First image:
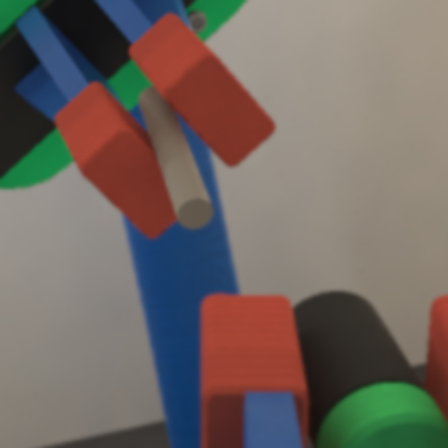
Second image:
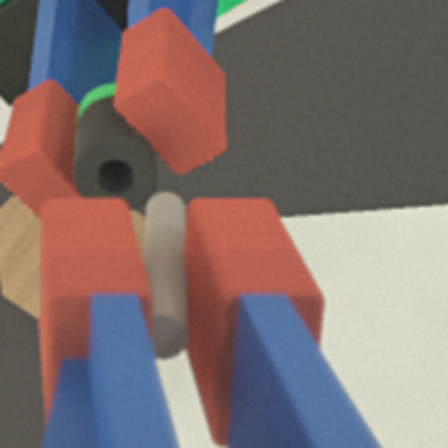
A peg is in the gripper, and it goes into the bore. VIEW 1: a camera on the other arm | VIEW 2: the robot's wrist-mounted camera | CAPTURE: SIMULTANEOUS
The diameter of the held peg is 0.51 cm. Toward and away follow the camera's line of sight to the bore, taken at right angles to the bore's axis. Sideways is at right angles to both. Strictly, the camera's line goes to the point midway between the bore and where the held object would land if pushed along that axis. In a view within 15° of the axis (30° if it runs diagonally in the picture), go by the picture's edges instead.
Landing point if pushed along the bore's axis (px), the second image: [157, 126]
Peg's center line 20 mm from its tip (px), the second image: [164, 277]
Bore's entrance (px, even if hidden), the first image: [326, 337]
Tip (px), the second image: [165, 210]
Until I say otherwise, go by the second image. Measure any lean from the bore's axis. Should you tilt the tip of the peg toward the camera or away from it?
toward
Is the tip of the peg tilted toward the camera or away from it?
away
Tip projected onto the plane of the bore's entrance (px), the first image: [242, 324]
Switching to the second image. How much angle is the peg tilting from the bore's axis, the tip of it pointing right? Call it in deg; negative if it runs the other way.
+3
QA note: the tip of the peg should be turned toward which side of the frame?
Left
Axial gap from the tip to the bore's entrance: 27.9 mm
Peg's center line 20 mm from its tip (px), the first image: [169, 141]
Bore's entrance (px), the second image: [115, 176]
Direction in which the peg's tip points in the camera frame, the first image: [0.19, 0.53, -0.83]
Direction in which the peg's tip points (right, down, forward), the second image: [0.17, -0.28, 0.94]
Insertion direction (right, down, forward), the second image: [0.10, -0.37, 0.92]
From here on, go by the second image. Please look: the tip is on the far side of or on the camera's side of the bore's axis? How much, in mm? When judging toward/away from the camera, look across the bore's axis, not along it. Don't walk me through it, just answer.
8.5 mm to the camera's side
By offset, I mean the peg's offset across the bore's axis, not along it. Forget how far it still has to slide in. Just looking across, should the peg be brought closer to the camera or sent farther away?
farther away
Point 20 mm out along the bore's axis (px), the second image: [116, 238]
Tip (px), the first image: [195, 213]
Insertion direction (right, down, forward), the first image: [0.18, 0.43, -0.88]
